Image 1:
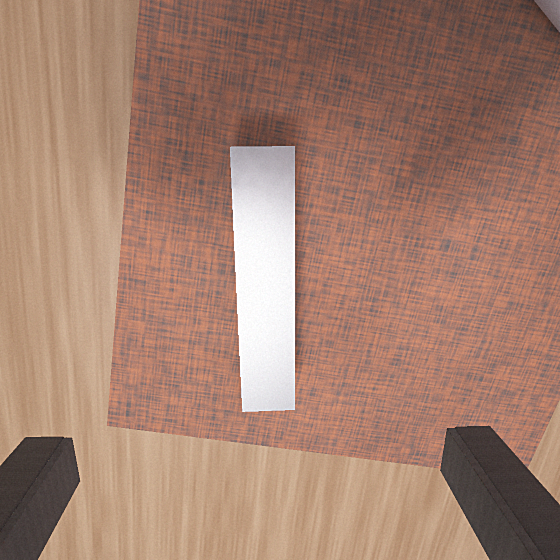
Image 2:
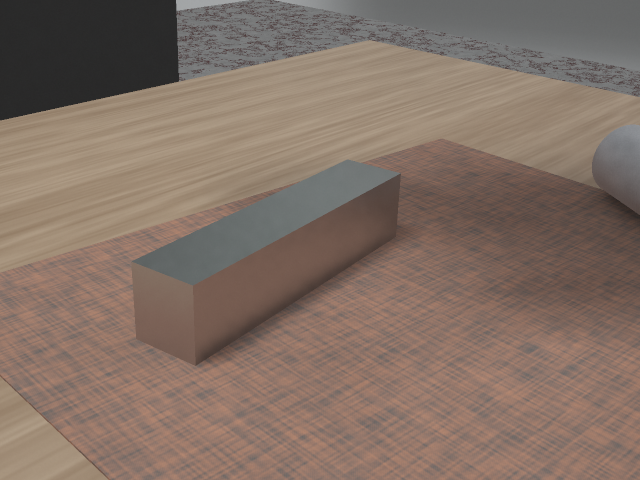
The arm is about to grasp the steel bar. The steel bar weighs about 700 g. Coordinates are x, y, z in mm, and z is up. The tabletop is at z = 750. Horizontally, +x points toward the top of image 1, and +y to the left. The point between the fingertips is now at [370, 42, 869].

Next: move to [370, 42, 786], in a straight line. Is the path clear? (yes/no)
yes

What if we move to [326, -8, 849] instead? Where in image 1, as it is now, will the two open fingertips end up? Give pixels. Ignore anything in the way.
[285, 519] and [547, 510]

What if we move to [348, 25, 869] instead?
[161, 530] and [496, 518]
